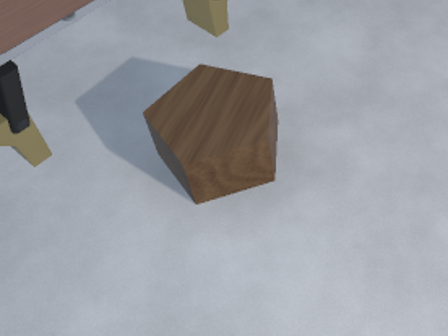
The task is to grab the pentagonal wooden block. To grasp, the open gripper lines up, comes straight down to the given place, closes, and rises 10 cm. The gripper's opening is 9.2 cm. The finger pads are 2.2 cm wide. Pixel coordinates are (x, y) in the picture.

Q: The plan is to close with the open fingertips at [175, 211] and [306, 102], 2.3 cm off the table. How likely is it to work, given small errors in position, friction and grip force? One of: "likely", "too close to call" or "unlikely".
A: too close to call
